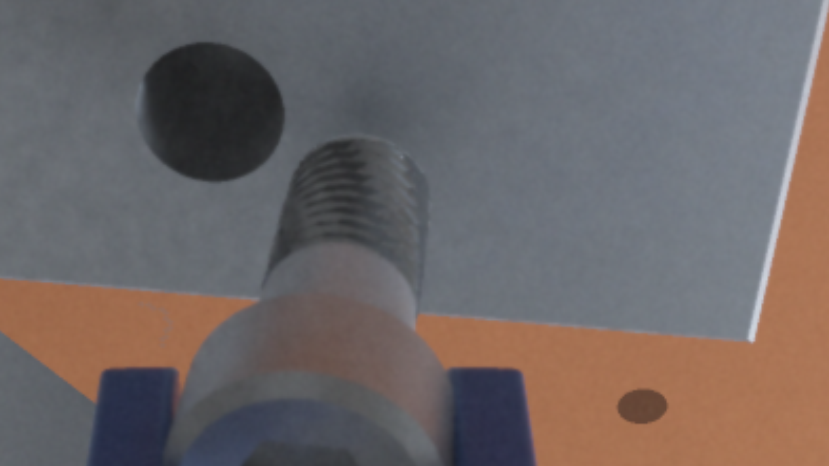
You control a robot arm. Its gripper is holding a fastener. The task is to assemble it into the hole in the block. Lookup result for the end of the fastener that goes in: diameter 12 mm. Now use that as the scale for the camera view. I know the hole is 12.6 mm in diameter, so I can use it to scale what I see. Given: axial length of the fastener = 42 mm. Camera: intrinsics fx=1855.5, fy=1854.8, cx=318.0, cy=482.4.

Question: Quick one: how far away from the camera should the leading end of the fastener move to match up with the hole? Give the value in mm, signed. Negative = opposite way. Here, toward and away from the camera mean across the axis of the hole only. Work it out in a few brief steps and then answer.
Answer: Leading end at (359, 197), hole at (210, 113)
Gap along the axis ≈ 7.7 mm
Pushed straight in, it lands at (364, 157)
Its miss has a component of 11.5 px away from the camera
Scale that way ≈ 10.92 px/mm
Offset = 11.5 / 10.92 = 1.1 mm
Answer: -1.1
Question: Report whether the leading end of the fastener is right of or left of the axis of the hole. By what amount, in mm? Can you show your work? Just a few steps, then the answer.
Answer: Leading end at (359, 197), hole at (210, 113)
Gap along the axis ≈ 7.7 mm
Pushed straight in, it lands at (364, 157)
Its miss has a component of 159.4 px right
Scale that way ≈ 11.85 px/mm
Offset = 159.4 / 11.85 = 13.5 mm
Answer: right, 13.5 mm
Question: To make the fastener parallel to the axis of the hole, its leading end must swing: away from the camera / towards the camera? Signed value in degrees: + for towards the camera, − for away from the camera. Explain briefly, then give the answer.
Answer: If it were straight, the fastener would be seen about 26° from end-on
It's seen about 28° from end-on
Its back end leans 28 - 26 = 2° away from the camera, so its leading end points towards the camera
Answer: -2
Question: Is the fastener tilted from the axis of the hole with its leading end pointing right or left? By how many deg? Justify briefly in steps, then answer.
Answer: Leading end at (359, 197)
30 mm back along its center line: (320, 401)
If it were straight, that would be at (337, 391)
The difference has a component of 14.3 px left
At about 14.6 px/mm, that's 14.3 / 14.6 = 1.0 mm
Its back end leans asin(1.0 / 30) = 2° that way, so its leading end points right
Answer: right, 2°
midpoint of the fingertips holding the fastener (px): (312, 401)
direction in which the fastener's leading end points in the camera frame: [0.11, -0.59, 0.80]
